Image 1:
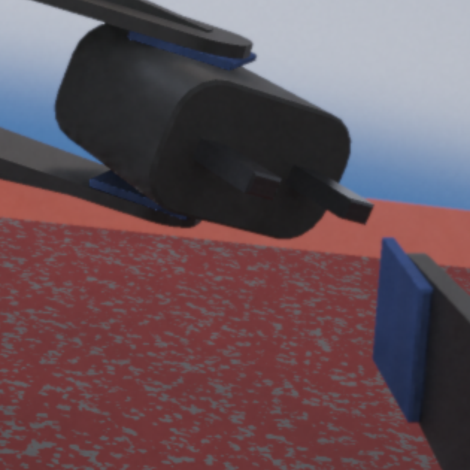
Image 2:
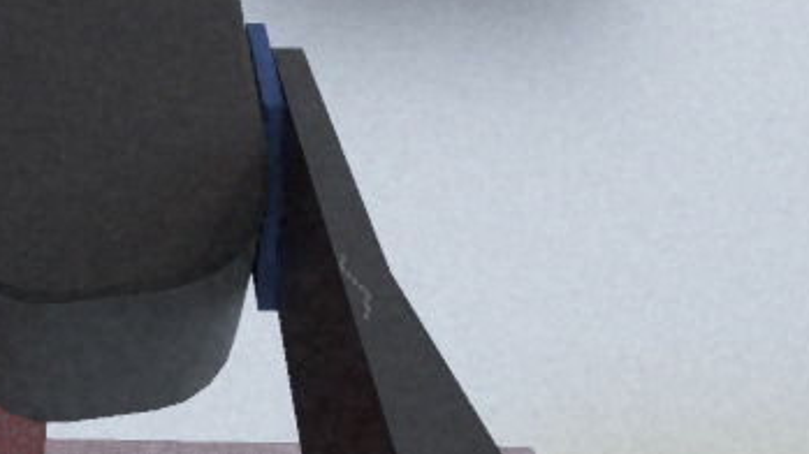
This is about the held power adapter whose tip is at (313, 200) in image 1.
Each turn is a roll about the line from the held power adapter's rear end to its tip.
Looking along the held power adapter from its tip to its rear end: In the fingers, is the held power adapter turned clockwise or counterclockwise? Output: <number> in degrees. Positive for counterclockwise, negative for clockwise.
-7.8
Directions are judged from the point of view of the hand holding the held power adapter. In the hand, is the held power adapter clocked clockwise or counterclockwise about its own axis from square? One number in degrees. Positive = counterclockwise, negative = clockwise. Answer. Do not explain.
7.8
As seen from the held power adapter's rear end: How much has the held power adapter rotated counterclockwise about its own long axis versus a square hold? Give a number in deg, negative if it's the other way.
7.8
